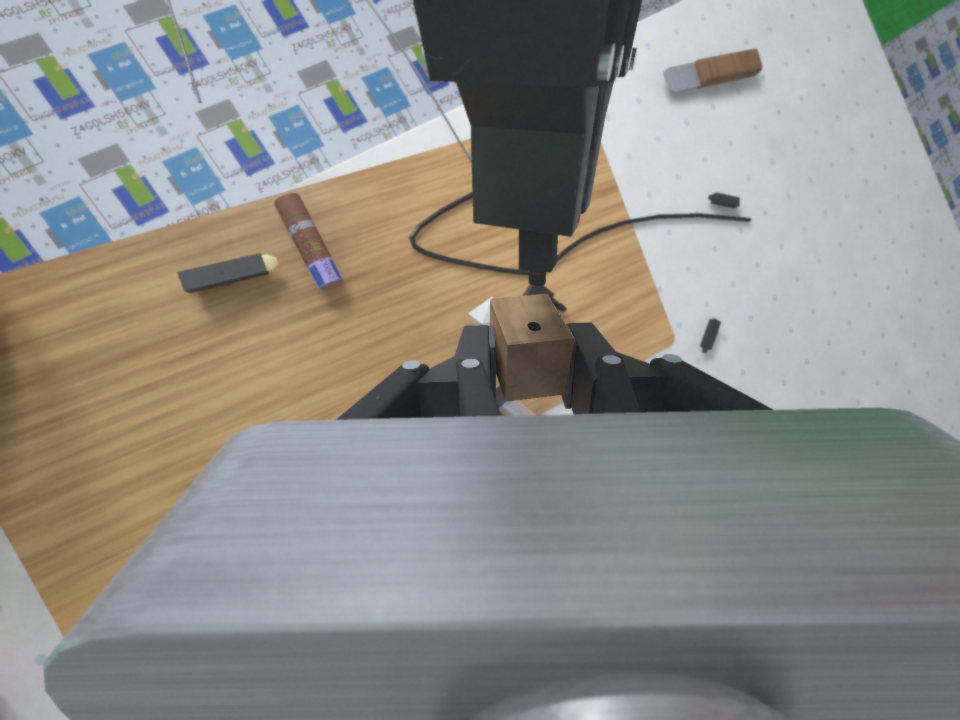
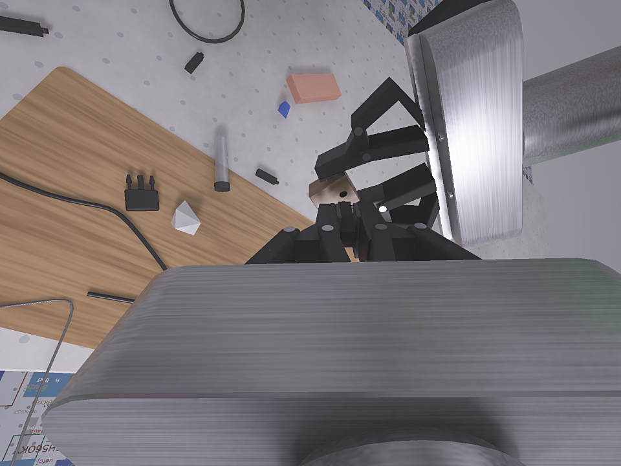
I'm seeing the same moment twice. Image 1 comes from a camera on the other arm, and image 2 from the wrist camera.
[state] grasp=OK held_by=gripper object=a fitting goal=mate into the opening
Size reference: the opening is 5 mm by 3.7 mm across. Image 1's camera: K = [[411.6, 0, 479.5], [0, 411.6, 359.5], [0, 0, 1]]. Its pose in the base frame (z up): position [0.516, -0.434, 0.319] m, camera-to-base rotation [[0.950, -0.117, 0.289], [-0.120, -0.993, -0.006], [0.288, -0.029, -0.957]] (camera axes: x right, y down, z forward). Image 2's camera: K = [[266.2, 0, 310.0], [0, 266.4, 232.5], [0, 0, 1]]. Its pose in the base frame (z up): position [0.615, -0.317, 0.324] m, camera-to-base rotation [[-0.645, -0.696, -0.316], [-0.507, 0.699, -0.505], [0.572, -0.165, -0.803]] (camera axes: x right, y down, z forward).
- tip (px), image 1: [537, 283]
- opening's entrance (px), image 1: [534, 326]
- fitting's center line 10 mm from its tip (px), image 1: [538, 247]
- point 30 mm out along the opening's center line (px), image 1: [543, 224]
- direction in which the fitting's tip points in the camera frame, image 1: [0.05, 0.83, 0.56]
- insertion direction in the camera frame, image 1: [0.00, 0.79, 0.61]
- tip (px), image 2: [343, 204]
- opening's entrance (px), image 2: [343, 194]
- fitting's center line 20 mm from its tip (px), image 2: [345, 223]
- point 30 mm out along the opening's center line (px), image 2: [349, 216]
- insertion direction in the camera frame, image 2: [0.00, -0.51, 0.86]
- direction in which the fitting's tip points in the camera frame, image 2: [0.04, -0.57, 0.82]
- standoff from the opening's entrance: 13.3 mm
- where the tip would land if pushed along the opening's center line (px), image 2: [341, 195]
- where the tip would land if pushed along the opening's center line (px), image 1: [533, 323]
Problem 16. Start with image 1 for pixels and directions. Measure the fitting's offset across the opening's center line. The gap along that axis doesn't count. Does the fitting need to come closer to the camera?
Yes.
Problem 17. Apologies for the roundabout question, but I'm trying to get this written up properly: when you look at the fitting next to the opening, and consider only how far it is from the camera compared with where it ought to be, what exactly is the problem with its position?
It's too far from the camera
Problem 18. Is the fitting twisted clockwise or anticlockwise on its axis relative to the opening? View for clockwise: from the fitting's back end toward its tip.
anticlockwise
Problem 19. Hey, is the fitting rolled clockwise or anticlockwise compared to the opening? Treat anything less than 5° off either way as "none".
anticlockwise
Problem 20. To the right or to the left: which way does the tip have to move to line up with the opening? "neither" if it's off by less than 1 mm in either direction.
neither
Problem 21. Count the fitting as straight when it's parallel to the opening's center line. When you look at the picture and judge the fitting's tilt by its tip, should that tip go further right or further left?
The tip should go further left.
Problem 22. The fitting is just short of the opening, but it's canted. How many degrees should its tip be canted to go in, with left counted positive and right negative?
+3°
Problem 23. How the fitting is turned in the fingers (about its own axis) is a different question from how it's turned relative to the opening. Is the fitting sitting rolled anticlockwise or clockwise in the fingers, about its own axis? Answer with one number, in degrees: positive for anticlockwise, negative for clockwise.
0
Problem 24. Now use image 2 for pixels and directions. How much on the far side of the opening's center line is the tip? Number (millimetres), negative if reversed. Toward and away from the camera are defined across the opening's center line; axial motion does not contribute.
0.2
